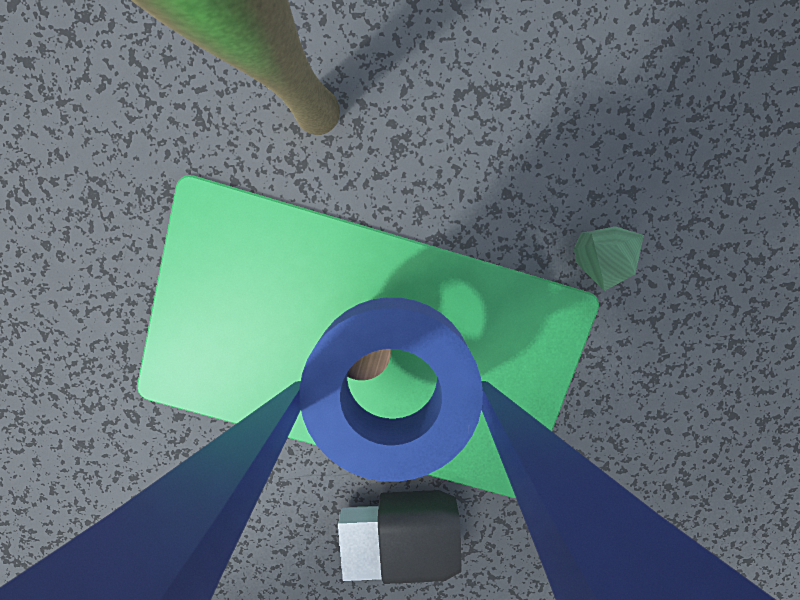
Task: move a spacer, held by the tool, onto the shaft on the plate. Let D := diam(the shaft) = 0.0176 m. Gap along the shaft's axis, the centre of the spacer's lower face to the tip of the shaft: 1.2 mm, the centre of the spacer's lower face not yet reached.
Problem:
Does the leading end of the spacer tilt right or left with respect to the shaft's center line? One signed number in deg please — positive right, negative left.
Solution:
0.1
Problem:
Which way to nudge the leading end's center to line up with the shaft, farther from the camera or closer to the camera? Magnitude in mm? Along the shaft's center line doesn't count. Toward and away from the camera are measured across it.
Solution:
closer, 5 mm
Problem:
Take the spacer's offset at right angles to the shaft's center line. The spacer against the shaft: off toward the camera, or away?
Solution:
away
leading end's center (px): [392, 376]
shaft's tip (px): [361, 352]
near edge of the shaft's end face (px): [365, 324]
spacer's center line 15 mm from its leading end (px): [391, 396]
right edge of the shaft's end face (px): [390, 356]
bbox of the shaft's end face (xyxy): [332, 323, 390, 380]
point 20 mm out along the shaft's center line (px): [354, 375]
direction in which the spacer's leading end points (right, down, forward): [0.00, -0.18, 0.98]
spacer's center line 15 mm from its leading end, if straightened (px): [391, 396]
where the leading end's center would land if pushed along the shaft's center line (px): [392, 375]
